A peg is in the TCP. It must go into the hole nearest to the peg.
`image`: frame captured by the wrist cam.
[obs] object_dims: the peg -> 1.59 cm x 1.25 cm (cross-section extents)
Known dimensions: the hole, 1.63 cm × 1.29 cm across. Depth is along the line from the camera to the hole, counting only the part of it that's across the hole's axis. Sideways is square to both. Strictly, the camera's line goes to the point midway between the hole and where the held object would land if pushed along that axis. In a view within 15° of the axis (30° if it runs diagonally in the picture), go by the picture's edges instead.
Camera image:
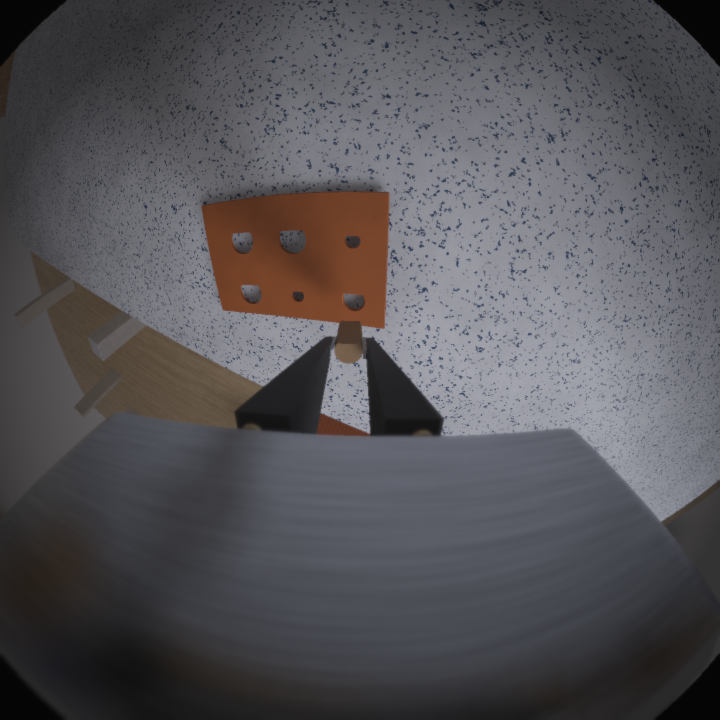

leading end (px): (350, 327)
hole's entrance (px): (353, 300)
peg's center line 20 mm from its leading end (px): (349, 339)
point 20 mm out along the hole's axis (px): (345, 312)
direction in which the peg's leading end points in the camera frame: [0.00, -0.47, 0.88]
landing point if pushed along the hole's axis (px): (360, 310)
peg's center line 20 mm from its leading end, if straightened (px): (341, 343)
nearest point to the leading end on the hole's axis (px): (342, 316)
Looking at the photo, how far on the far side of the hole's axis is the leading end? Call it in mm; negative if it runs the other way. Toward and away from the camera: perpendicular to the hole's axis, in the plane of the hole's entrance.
+3.9
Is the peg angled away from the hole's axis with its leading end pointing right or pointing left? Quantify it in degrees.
left, 8 degrees
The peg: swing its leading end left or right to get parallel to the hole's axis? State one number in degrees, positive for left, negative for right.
-8
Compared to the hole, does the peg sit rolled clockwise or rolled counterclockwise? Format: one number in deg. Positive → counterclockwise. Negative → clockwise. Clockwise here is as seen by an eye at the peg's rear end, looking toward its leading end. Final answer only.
-1
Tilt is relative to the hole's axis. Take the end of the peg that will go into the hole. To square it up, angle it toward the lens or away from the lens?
Toward the lens
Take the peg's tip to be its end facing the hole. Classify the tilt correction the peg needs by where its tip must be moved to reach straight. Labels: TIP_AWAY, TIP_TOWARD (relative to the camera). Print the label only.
TIP_TOWARD
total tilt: 18 degrees
